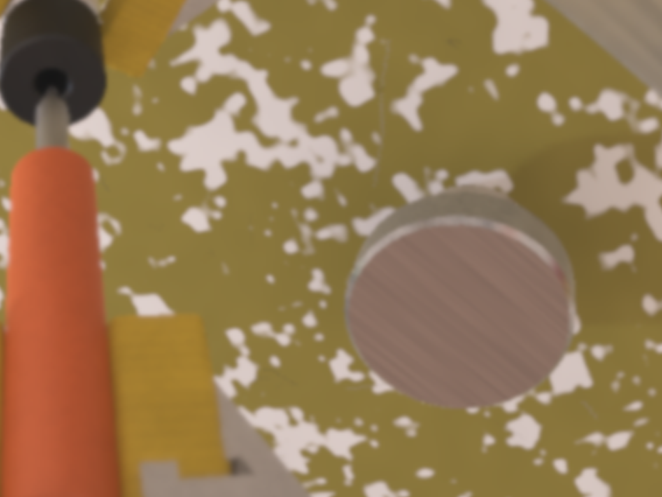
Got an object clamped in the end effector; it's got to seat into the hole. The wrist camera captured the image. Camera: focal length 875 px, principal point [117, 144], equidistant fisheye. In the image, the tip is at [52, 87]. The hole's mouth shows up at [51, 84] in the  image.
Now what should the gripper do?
It's lined up and straight, so slide it straight in.
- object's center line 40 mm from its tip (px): [57, 378]
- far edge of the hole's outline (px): [52, 99]
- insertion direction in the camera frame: [-0.07, -0.57, 0.82]
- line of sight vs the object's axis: 31°
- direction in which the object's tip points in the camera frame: [-0.07, -0.57, 0.82]

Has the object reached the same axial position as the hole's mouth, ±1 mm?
yes
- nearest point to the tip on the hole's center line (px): [51, 87]
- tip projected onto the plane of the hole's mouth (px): [52, 85]
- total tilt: 0°
